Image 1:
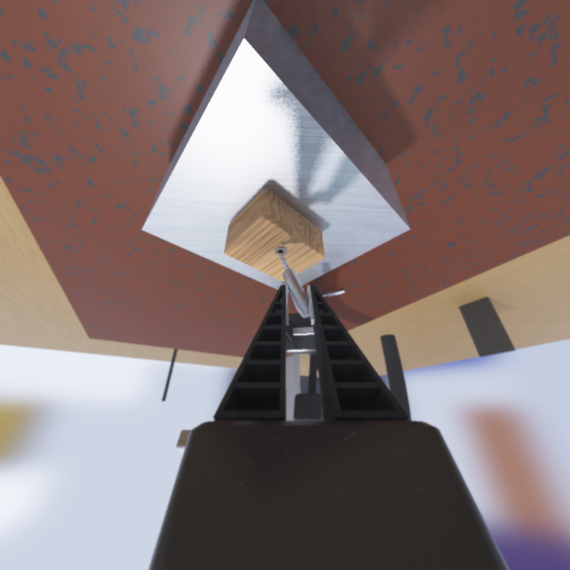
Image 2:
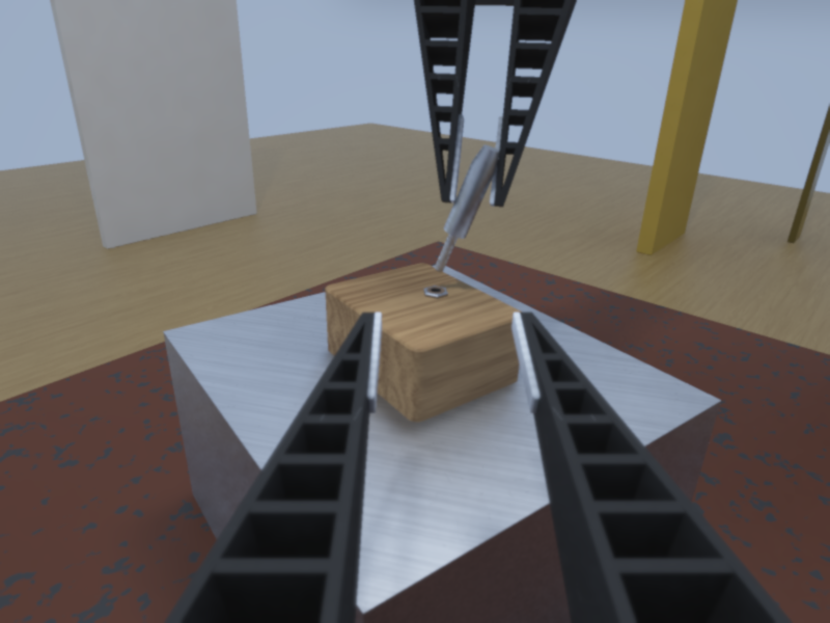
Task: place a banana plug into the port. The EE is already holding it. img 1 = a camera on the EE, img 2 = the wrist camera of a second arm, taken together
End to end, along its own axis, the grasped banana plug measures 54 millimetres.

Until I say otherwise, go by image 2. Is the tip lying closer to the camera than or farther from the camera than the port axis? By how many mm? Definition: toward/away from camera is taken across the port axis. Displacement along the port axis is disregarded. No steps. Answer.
farther, 5 mm

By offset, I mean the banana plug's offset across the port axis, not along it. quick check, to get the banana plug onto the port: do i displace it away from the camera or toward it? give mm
toward the camera, 5 mm

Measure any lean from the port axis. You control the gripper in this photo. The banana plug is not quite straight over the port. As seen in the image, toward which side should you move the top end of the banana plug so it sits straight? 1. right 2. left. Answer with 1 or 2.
2

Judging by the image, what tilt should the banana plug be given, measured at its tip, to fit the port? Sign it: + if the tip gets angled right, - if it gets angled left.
19.4°
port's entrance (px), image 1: (280, 251)
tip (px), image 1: (280, 254)
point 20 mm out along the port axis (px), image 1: (280, 272)
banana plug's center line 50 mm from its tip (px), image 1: (305, 310)
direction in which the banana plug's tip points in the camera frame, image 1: [-0.34, -0.81, 0.47]
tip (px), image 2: (438, 270)
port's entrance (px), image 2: (435, 290)
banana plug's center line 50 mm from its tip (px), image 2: (487, 158)
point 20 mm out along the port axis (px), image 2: (437, 244)
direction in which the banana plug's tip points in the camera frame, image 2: [-0.35, 0.81, 0.47]
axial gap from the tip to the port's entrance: 7 mm
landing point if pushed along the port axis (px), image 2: (437, 285)
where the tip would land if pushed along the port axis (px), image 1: (280, 247)

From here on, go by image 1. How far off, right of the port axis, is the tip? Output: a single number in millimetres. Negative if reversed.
0

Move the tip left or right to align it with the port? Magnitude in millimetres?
0 mm

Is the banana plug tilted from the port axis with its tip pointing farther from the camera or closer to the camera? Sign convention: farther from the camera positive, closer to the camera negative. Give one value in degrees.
0.0

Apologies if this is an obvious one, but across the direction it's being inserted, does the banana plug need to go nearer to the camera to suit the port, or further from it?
further
